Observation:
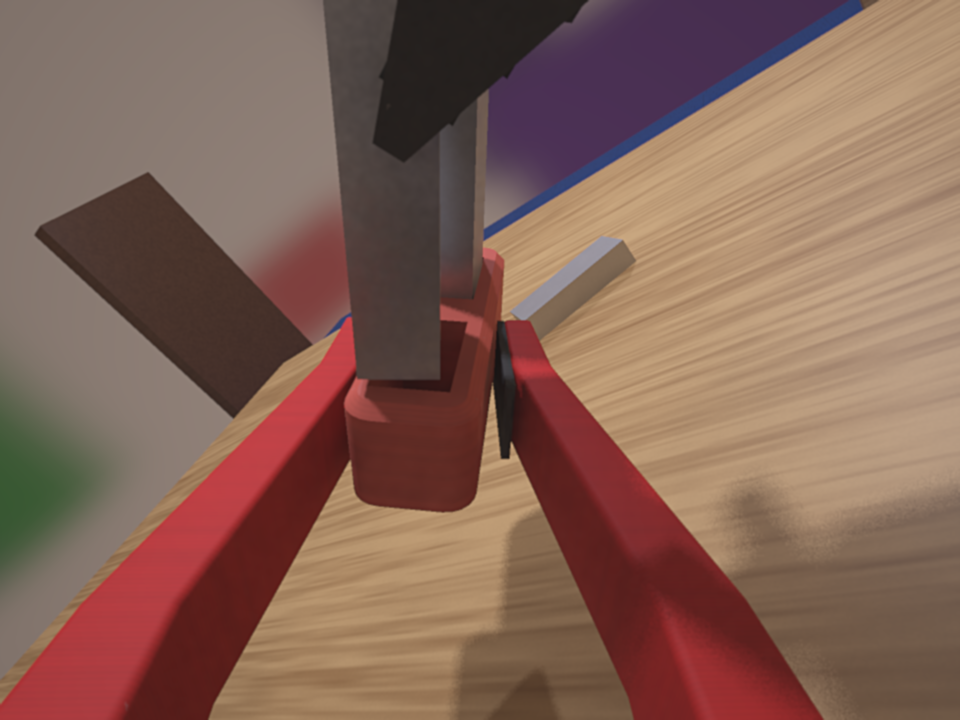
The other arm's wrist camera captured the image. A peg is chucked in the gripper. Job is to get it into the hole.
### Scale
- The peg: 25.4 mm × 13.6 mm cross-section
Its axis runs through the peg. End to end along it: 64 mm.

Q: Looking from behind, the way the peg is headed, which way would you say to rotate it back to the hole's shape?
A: Clockwise.

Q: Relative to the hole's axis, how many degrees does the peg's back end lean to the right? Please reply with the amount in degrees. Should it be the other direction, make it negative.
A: 0

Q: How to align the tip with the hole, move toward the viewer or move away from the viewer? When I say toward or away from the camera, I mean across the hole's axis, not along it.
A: Away

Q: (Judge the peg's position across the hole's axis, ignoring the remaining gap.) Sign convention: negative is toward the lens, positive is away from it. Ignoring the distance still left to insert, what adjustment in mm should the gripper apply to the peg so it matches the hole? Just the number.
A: 1

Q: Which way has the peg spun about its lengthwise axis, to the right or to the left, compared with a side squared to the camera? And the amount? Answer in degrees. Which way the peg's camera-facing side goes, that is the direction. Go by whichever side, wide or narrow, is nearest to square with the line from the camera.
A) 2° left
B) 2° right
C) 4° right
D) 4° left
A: D

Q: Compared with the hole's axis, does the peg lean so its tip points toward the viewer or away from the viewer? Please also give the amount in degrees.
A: 0°
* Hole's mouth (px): (422, 350)
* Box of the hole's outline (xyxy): [366, 316, 467, 392]
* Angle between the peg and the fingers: 31°
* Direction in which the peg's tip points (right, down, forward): [-0.03, 0.86, 0.52]
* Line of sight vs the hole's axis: 60°
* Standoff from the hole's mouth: 3 mm
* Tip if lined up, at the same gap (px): (422, 337)
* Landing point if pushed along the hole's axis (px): (403, 354)
